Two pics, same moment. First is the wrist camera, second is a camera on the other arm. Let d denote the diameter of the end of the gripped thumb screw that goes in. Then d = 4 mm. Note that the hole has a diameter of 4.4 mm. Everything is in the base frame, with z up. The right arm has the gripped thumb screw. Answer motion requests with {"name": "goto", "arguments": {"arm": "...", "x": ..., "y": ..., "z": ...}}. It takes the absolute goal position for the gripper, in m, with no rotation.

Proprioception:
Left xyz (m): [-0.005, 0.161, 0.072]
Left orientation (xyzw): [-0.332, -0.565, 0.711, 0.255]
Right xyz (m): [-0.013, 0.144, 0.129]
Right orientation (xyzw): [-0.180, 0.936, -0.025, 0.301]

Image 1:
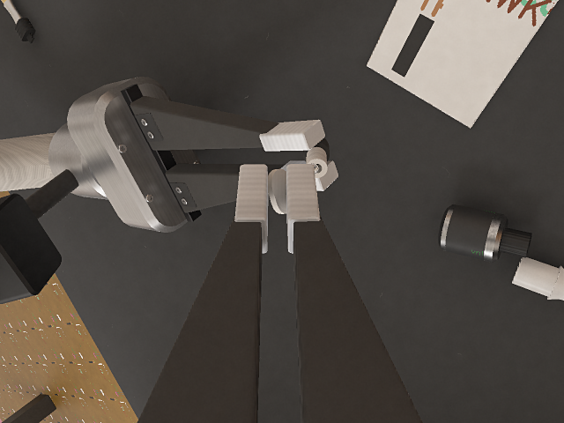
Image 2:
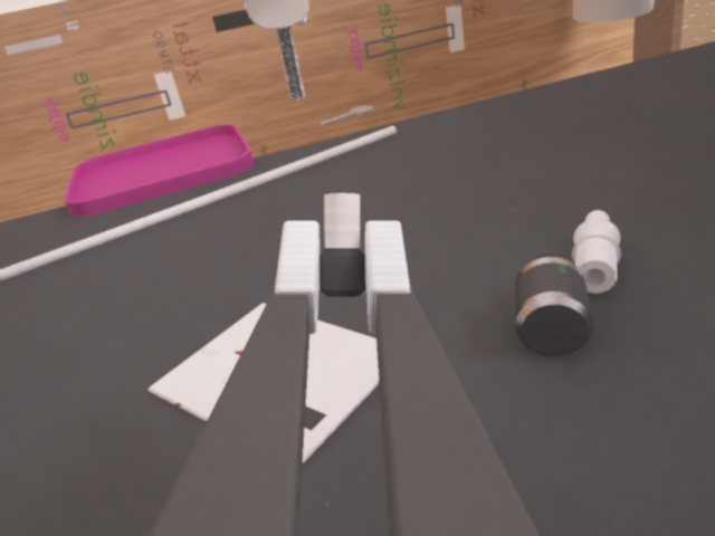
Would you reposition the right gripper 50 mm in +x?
{"name": "goto", "arguments": {"arm": "right", "x": 0.037, "y": 0.144, "z": 0.129}}
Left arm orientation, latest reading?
[-0.332, -0.565, 0.711, 0.255]
